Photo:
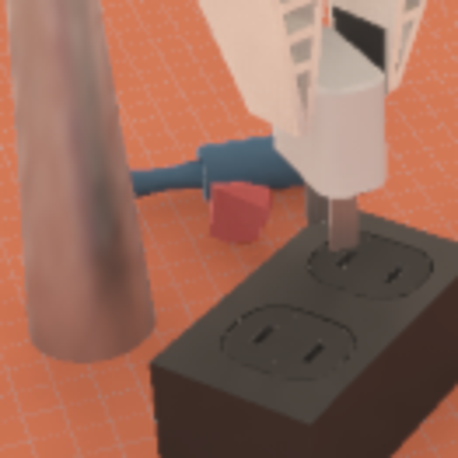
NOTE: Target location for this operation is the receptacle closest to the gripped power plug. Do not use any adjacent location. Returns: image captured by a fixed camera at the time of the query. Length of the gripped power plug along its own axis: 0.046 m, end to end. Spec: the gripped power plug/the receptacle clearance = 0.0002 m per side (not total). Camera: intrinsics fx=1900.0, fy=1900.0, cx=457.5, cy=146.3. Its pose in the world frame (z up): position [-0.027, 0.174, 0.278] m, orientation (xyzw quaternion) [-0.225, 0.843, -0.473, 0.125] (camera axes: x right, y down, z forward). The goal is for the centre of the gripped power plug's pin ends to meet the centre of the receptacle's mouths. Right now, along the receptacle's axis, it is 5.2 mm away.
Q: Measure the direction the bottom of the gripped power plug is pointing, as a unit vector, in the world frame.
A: [0.00, 0.01, -1.00]
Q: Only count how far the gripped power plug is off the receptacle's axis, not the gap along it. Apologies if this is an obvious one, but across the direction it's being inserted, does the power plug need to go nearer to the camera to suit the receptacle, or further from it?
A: nearer
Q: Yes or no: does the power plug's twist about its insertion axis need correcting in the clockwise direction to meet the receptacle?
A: No
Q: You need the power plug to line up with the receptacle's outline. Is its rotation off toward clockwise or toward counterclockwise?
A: It's off toward clockwise.
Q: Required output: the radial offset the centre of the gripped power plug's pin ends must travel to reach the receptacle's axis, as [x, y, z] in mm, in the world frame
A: [-9.9, -0.4, 0.0]
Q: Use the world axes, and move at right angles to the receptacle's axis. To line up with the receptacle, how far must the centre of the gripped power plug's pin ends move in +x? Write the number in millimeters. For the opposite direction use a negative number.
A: -9.9
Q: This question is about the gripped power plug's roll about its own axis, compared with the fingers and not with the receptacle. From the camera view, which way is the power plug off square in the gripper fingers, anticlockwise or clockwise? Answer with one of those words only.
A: clockwise
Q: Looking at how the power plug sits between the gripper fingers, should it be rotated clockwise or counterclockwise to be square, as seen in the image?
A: Counterclockwise
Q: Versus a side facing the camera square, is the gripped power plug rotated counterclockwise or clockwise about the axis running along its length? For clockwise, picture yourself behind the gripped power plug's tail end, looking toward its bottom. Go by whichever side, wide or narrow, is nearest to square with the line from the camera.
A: Counterclockwise
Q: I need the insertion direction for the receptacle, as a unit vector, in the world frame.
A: [0.00, 0.00, -1.00]
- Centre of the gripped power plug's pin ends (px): (331, 234)
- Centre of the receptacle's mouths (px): (370, 265)
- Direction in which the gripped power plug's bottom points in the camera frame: [-0.01, 0.86, 0.51]
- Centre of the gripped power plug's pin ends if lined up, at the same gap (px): (369, 246)
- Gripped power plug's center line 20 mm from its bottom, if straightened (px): (328, 159)
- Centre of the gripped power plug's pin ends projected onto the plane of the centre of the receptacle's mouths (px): (332, 253)
